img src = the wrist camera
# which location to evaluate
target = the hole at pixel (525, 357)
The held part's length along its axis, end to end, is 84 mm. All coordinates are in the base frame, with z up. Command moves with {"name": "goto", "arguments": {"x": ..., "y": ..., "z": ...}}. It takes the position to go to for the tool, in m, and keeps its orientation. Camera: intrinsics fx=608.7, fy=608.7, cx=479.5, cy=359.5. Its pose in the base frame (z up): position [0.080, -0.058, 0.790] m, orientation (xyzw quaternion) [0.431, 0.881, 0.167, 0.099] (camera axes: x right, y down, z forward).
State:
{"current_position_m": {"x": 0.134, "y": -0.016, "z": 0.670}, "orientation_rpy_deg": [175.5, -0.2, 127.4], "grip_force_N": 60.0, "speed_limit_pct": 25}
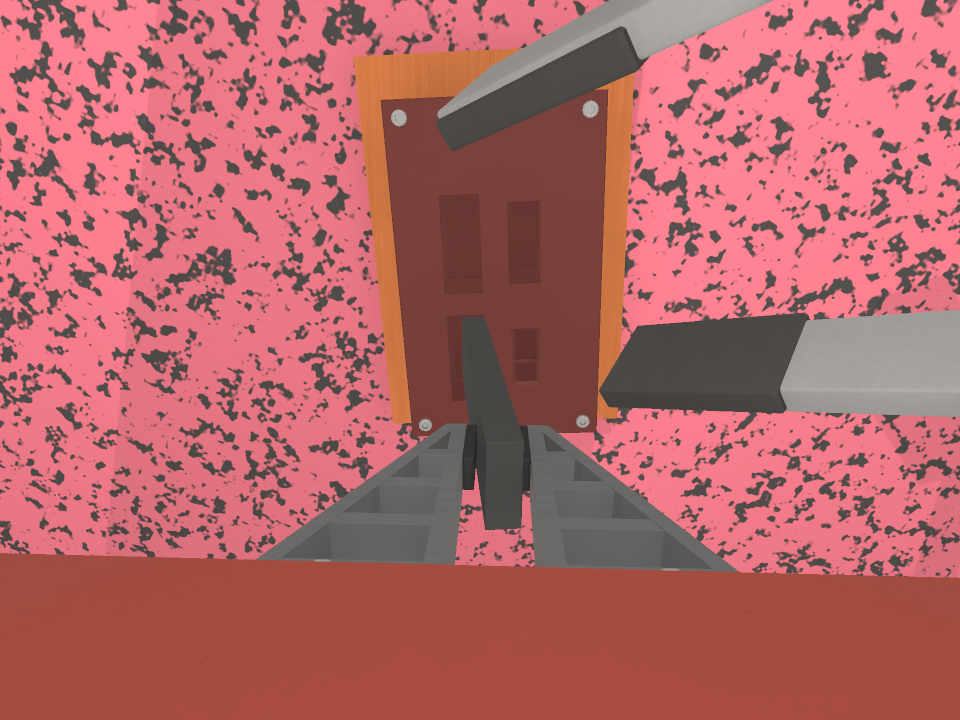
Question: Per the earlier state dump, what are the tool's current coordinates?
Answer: {"x": 0.134, "y": -0.016, "z": 0.670}

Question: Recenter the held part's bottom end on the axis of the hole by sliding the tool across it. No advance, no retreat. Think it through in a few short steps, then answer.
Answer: Now at {"x": 0.134, "y": -0.016, "z": 0.670}
Move by {"x": 0.000, "y": 0.023, "z": 0.000}
x: 0.134 + 0.000 = 0.134
y: -0.016 + 0.023 = 0.007
z: 0.670 + 0.000 = 0.670
So: {"name": "goto", "arguments": {"x": 0.134, "y": 0.007, "z": 0.670}}

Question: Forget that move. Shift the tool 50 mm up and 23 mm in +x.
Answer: {"name": "goto", "arguments": {"x": 0.157, "y": -0.016, "z": 0.720}}
